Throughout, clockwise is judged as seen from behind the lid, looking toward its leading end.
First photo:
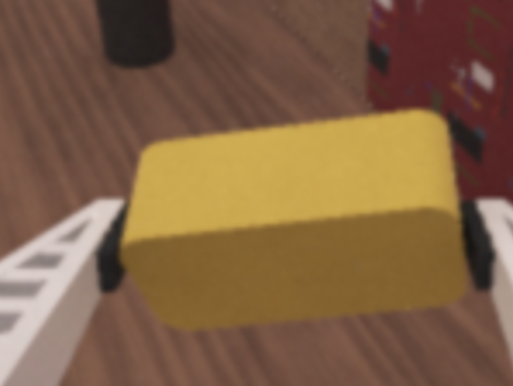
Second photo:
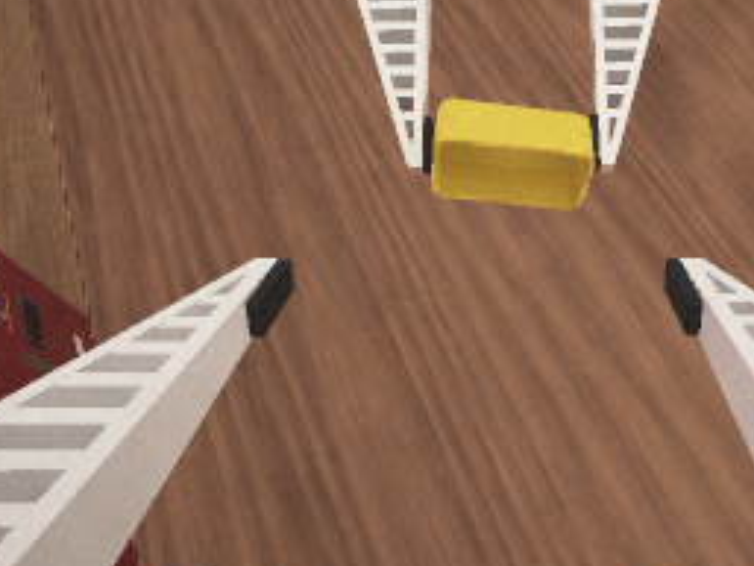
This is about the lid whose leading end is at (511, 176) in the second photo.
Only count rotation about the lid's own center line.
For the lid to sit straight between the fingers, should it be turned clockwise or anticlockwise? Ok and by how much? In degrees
10 degrees clockwise
